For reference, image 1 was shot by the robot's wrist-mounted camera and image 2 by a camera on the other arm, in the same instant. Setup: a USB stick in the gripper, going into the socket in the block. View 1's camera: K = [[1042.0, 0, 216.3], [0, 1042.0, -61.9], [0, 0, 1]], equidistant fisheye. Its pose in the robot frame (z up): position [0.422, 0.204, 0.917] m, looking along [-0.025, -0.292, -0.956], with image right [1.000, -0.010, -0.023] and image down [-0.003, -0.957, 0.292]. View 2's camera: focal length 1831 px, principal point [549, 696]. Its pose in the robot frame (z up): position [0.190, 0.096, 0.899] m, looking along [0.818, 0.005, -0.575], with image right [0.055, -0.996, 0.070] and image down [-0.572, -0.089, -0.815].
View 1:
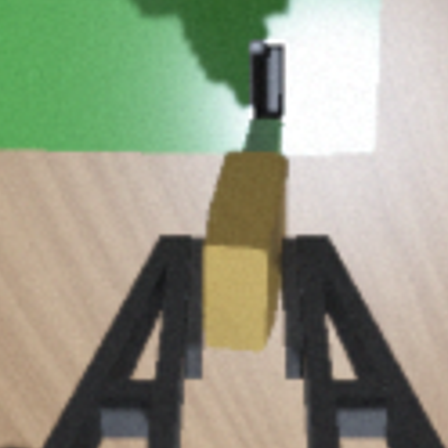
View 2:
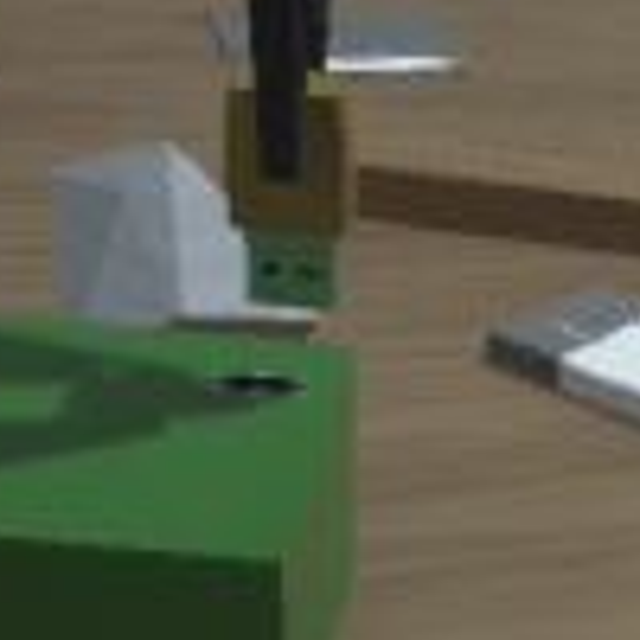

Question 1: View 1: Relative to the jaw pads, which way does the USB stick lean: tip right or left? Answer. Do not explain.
Right

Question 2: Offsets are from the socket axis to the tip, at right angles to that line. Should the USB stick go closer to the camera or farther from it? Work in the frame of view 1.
Closer

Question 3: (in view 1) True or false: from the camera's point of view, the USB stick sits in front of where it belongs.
False

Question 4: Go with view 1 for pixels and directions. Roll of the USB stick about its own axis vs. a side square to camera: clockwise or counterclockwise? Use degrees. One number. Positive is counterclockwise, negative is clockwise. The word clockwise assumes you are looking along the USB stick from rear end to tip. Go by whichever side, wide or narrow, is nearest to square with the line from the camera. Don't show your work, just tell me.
10

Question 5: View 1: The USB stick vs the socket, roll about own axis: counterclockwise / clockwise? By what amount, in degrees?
0°
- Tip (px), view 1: [267, 158]
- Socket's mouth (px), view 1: [268, 82]
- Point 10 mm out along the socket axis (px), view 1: [270, 114]
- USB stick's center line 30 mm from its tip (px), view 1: [237, 293]
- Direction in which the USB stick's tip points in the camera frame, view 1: [0.15, -0.30, 0.94]
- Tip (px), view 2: [293, 300]
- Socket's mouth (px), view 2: [260, 384]
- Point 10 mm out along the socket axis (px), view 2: [258, 318]
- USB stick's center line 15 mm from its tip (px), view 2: [290, 200]
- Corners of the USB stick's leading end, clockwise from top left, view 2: [253, 288], [339, 296], [334, 313], [247, 304]
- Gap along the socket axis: 13.3 mm
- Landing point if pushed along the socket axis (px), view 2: [294, 388]
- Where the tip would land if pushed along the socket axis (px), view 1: [265, 113]
